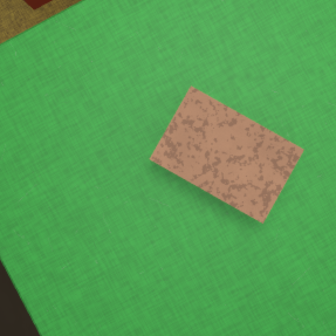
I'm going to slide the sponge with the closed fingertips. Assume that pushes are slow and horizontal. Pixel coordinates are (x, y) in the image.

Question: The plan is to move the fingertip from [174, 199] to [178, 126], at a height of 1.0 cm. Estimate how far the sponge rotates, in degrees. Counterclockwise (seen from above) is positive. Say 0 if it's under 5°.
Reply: -36
